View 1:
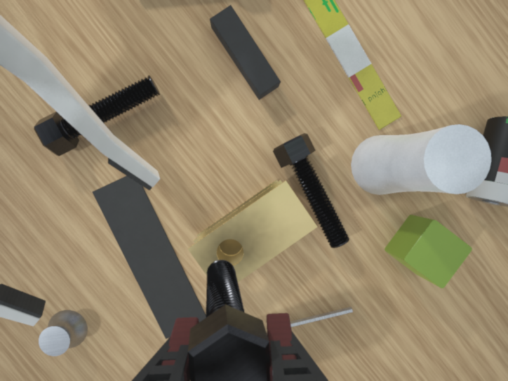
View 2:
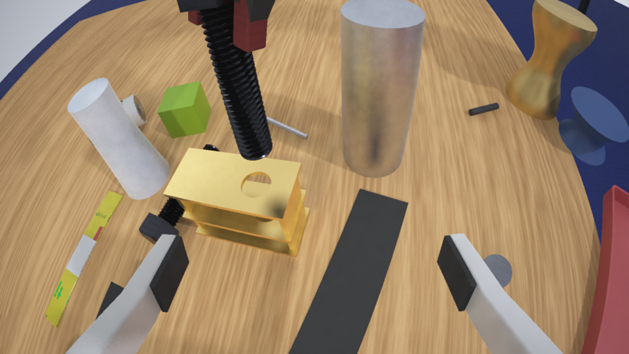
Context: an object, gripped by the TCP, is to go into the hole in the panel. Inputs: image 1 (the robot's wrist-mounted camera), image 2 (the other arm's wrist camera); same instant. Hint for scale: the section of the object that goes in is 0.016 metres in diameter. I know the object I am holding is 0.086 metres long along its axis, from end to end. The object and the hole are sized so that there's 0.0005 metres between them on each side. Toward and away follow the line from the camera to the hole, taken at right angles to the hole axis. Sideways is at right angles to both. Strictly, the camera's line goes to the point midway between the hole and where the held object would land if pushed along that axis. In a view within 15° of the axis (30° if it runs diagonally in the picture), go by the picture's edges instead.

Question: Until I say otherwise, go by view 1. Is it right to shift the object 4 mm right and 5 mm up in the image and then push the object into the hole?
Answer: No. Swing the object's tail end 5° left and 4° up in the image, pivoting on its leading end. Then make that move, and slide it straight in.
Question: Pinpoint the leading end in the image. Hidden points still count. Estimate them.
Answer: [221, 272]
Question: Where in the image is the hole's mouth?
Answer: [230, 252]
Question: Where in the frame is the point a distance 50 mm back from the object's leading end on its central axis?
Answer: [225, 316]
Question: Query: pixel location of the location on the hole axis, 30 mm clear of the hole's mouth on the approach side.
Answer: [229, 264]
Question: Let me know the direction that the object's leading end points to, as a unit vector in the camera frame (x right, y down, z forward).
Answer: [-0.13, -0.12, 0.98]
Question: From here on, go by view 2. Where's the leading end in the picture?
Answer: [256, 149]
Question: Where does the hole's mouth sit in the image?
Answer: [255, 184]
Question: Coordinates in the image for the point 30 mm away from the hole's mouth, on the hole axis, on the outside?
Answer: [240, 147]
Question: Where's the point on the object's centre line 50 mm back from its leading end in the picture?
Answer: [230, 49]
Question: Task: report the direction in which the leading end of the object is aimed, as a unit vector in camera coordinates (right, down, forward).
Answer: [0.08, 0.67, 0.74]
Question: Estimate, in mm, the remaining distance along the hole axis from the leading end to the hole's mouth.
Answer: 27 mm
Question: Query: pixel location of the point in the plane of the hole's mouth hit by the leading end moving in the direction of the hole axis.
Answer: [268, 183]
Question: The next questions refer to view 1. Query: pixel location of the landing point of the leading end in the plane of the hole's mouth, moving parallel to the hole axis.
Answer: [223, 260]
